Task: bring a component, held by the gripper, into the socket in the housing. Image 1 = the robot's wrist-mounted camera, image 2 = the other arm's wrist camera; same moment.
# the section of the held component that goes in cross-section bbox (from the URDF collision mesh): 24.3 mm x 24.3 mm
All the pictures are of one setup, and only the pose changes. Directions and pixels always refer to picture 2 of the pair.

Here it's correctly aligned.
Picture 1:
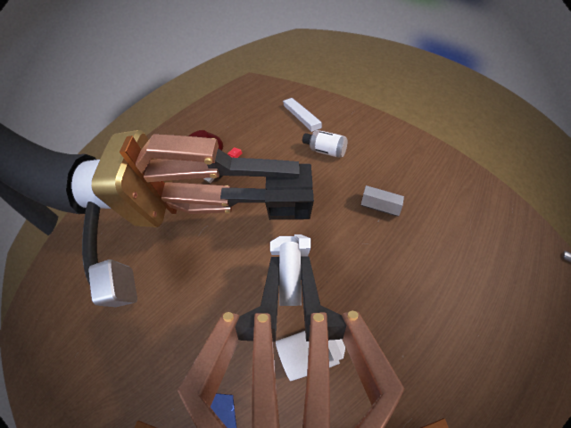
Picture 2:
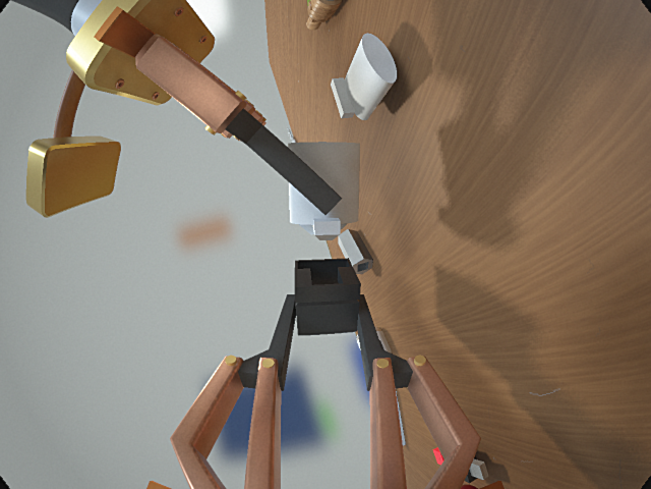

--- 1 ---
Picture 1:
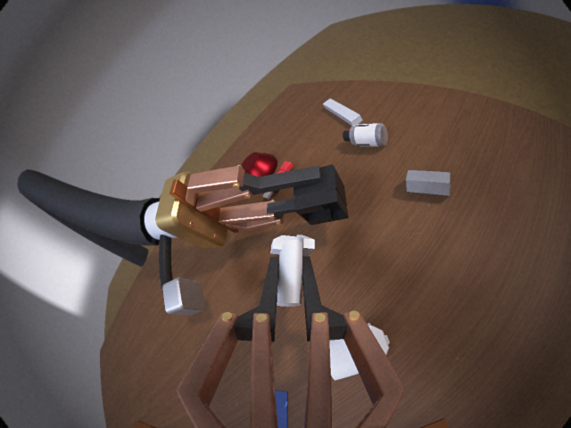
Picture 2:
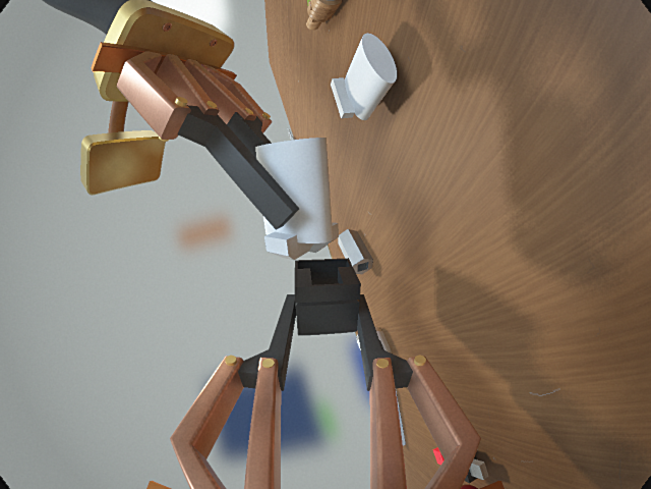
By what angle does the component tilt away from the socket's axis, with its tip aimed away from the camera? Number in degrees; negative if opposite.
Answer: 0
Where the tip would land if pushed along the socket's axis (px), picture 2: (300, 291)
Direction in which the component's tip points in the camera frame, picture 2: [0.07, 0.93, 0.35]
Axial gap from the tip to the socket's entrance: 18.0 mm

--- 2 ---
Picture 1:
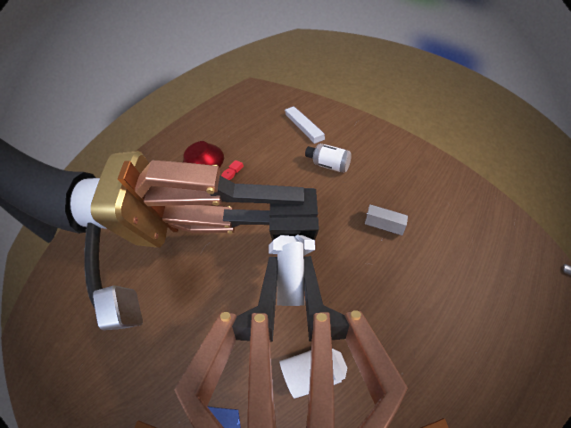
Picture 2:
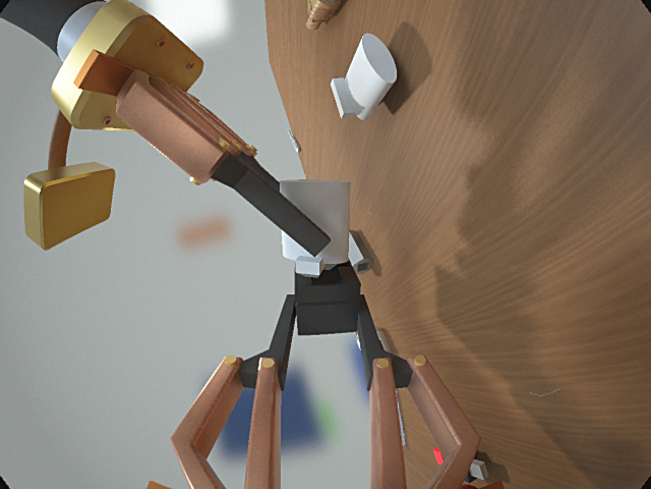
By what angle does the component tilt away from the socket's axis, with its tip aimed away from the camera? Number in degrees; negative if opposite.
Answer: 0
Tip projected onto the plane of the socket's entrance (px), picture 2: (315, 274)
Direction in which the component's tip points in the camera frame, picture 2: [0.00, 0.94, 0.34]
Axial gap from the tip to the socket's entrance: 1.6 mm

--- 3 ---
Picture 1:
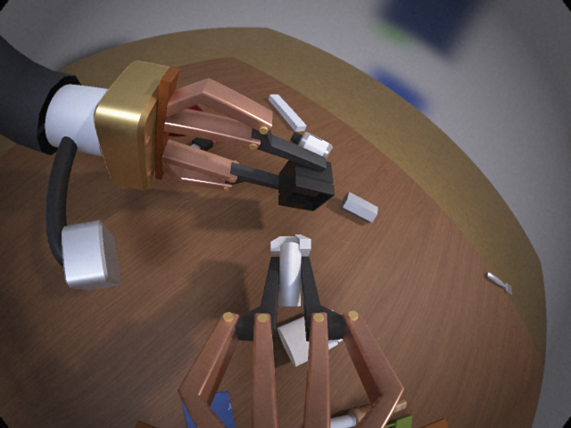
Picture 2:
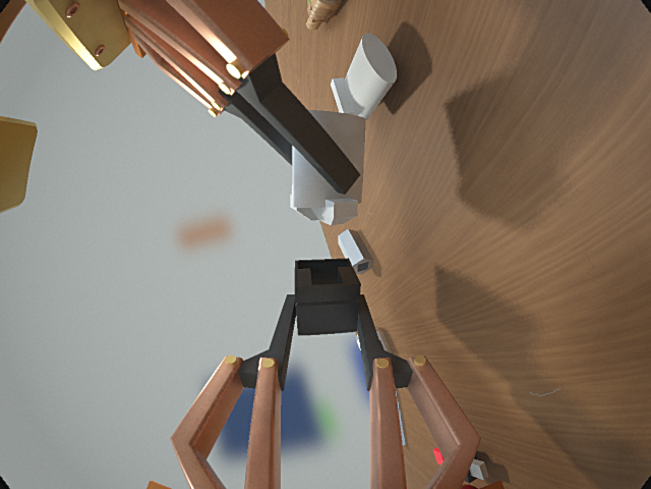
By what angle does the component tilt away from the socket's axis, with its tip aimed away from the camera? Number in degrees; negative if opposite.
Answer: 0
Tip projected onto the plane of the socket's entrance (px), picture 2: (328, 282)
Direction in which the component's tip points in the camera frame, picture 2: [-0.03, 0.94, 0.35]
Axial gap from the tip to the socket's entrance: 29.5 mm
